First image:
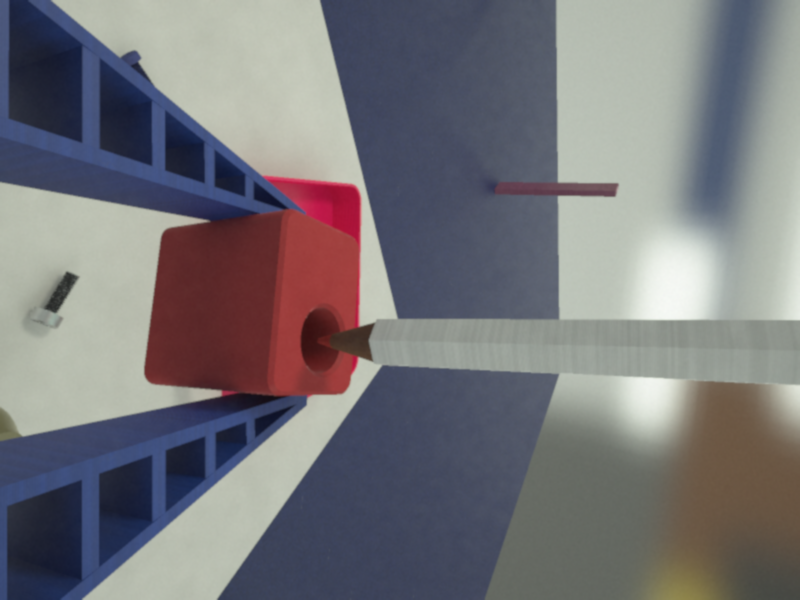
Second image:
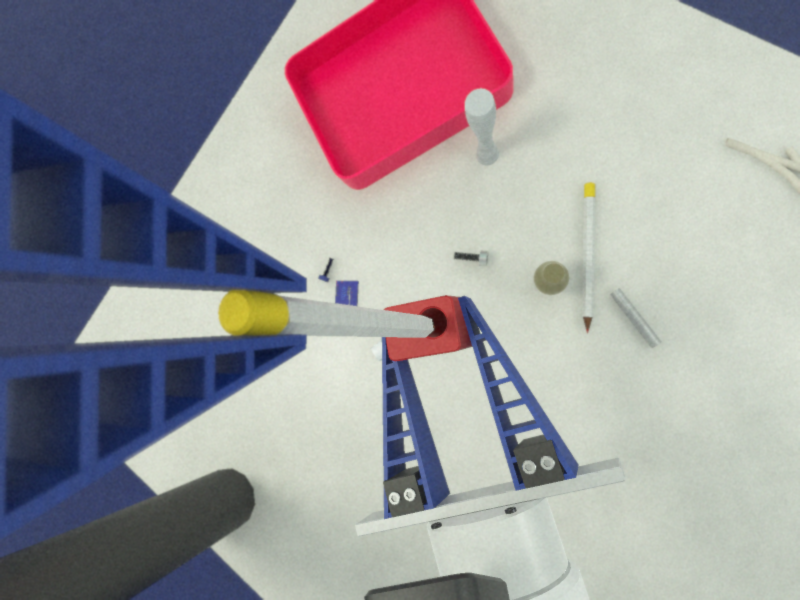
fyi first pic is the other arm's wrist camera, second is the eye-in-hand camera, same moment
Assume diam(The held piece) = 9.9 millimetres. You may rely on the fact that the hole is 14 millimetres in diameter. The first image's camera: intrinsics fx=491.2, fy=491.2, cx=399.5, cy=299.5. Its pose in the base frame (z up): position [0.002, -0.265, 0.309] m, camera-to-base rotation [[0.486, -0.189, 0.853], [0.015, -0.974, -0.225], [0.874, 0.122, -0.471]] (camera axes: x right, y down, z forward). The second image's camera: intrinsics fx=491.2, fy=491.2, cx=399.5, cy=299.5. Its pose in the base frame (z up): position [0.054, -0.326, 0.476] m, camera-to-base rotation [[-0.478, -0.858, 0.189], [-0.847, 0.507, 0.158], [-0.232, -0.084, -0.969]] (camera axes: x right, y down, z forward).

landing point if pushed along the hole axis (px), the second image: (433, 327)
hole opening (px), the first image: (324, 340)
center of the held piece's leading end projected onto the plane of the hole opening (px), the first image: (318, 340)
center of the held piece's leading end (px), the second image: (433, 327)
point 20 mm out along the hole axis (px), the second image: (418, 323)
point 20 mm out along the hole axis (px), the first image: (408, 341)
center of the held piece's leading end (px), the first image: (318, 340)

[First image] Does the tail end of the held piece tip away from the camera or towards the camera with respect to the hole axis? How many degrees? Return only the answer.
3 degrees away

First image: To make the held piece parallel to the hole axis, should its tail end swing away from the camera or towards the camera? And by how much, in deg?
3 degrees towards
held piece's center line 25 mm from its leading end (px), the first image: (429, 343)
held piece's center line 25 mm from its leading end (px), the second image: (415, 325)

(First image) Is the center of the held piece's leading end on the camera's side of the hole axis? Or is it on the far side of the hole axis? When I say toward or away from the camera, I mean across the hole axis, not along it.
camera's side

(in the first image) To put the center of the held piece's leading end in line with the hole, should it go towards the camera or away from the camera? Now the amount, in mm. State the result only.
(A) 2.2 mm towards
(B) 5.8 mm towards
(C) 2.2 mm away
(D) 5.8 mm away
C
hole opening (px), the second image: (432, 322)

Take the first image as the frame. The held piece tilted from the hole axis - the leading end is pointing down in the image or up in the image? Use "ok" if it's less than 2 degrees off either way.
ok

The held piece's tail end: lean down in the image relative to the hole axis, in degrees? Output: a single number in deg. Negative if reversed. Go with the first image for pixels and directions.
+1
